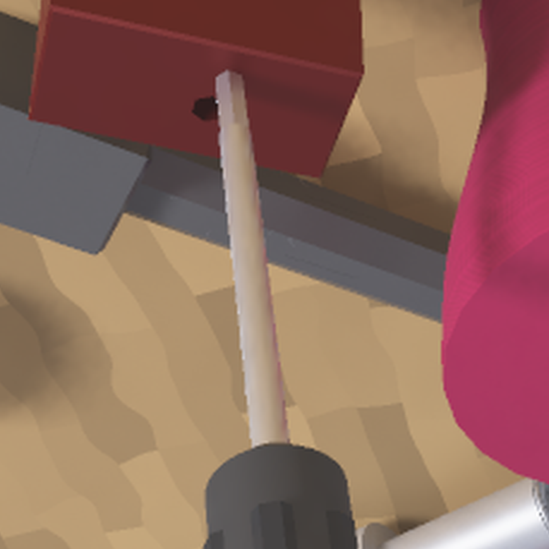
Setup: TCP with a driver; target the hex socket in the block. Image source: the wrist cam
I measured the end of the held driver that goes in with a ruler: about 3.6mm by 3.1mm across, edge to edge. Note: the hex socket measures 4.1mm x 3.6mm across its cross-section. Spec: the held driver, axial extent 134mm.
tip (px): (228, 81)
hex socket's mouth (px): (208, 109)
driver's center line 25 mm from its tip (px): (245, 225)
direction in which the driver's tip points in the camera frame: [-0.10, -0.78, 0.62]
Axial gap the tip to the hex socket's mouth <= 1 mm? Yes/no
yes
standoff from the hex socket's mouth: 0 mm
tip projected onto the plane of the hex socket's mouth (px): (229, 79)
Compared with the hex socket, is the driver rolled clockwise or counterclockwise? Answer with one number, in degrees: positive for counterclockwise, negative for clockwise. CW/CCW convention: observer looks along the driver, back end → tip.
+17
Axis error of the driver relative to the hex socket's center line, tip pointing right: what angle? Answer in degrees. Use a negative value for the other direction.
-5
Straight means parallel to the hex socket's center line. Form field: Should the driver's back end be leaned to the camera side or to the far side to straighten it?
The back end should be leaned 7° to the far side.
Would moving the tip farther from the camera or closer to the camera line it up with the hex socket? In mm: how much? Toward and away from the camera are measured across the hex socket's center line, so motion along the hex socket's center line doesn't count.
5 mm farther
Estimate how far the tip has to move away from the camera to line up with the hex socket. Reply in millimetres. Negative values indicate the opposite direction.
+5
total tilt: 8°
